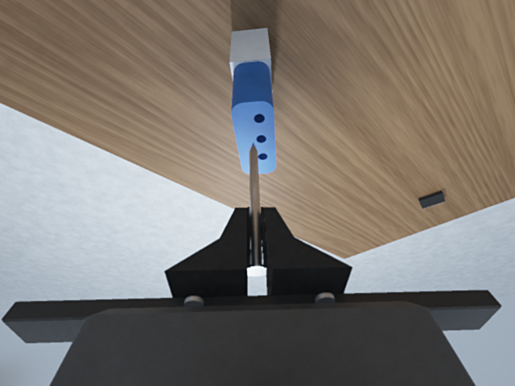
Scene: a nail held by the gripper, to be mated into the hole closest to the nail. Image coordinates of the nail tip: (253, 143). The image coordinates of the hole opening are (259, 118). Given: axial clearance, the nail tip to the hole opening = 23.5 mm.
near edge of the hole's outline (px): (259, 113)
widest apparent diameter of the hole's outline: 11 px
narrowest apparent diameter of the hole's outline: 9 px
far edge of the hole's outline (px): (259, 123)
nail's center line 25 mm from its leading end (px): (254, 178)
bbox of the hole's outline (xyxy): [253, 113, 264, 123]
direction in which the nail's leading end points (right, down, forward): [-0.03, -0.81, 0.58]
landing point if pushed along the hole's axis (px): (252, 116)
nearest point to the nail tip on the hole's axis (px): (260, 145)
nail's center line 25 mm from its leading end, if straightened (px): (254, 178)
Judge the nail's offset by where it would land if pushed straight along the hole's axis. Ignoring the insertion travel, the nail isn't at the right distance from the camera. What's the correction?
Move it farther from the camera.
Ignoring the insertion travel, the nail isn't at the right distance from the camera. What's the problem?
It's too close to the camera.
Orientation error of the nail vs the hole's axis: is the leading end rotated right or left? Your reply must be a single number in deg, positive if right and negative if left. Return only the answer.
0
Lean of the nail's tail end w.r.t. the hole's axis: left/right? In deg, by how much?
0 deg
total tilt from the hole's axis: 0 deg
